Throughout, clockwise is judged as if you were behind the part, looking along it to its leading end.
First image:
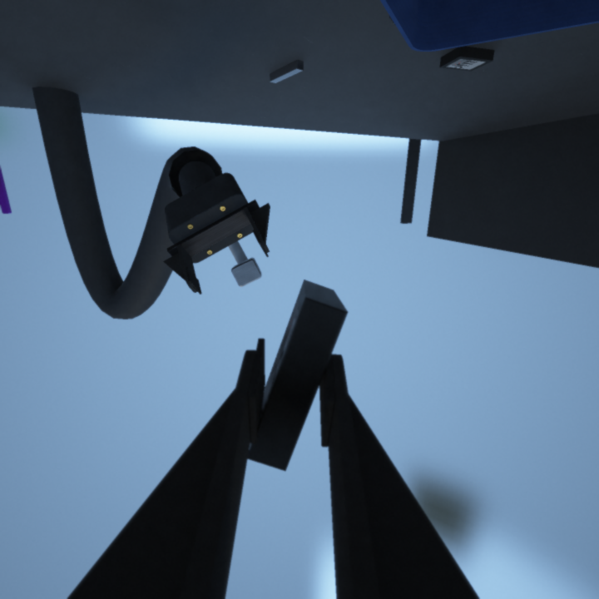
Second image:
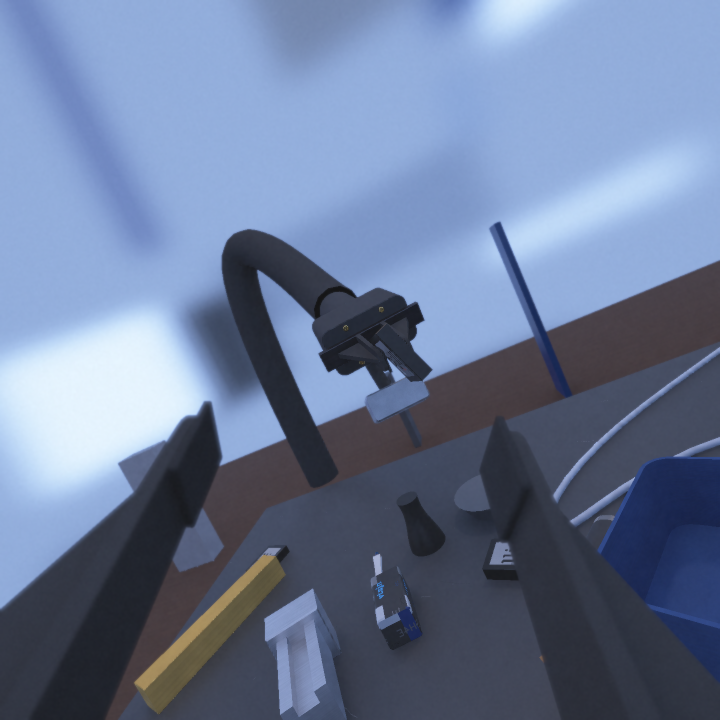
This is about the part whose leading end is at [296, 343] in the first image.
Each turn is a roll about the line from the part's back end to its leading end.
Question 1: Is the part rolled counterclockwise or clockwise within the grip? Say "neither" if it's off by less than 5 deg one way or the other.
clockwise
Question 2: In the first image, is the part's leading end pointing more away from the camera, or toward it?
away
